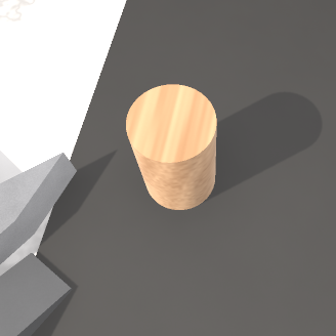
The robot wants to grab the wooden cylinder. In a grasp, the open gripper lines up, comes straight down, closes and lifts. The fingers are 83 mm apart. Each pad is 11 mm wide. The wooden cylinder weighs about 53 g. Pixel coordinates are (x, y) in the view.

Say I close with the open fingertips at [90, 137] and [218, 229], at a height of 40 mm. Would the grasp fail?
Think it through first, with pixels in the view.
Way in: clear.
The fingers overlap it by 24 mm from their tips.
They meet a corner or a slope.
That's too steep for friction to hold.
Answer: Yes.
